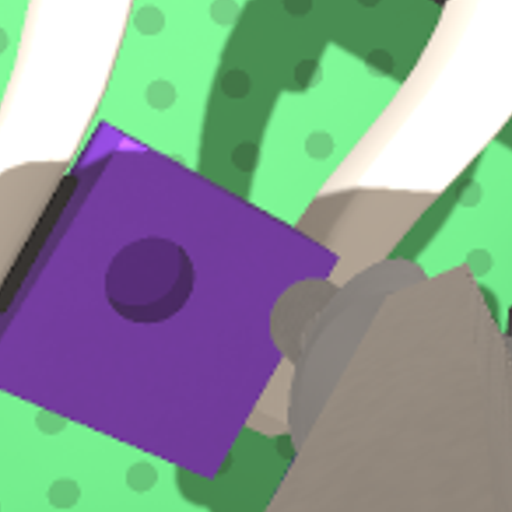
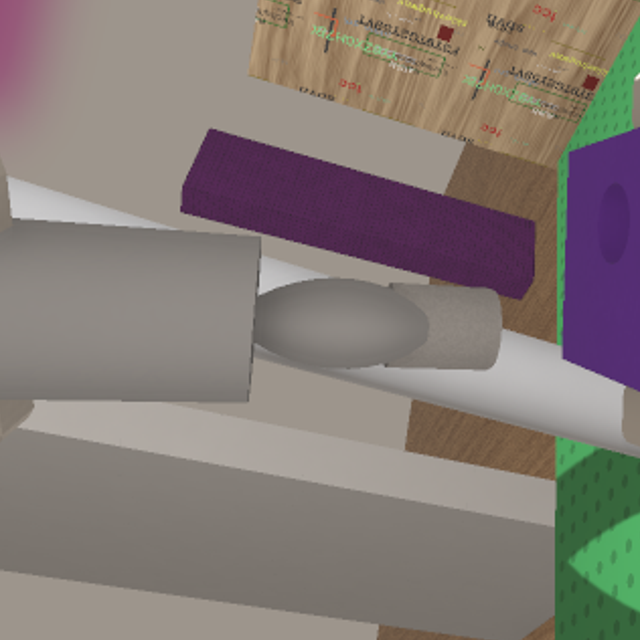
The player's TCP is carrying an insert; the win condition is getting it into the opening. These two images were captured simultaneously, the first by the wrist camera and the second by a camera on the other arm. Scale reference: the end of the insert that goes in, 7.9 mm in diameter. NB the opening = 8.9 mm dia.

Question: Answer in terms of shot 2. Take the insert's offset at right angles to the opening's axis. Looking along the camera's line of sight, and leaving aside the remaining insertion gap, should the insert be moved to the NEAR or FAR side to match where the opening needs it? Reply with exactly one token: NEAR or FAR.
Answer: FAR

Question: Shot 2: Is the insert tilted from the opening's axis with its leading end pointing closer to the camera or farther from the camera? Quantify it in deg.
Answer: Farther, 1.4 degrees

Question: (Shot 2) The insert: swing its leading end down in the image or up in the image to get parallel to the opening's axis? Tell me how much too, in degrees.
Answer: Up, 2.3 degrees

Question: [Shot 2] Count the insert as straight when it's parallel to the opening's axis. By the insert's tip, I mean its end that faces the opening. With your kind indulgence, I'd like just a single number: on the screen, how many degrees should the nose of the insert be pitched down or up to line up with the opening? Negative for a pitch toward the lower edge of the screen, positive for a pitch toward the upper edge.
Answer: +2.3°
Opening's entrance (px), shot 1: [150, 280]
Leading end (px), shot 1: [310, 319]
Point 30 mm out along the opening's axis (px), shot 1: [218, 376]
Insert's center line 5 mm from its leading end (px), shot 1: [326, 332]
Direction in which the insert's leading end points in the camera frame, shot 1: [-0.38, -0.05, 0.92]
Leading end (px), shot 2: [490, 329]
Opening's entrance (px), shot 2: [612, 223]
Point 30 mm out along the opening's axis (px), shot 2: [328, 210]
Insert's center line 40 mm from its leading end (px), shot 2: [17, 308]
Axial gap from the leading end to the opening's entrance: 14.6 mm
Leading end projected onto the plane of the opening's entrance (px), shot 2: [629, 329]
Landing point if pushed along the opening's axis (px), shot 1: [267, 282]

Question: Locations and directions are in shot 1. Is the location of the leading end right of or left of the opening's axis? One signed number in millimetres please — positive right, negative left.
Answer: 12.1

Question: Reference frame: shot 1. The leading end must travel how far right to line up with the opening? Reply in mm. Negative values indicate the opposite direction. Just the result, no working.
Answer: -12.1
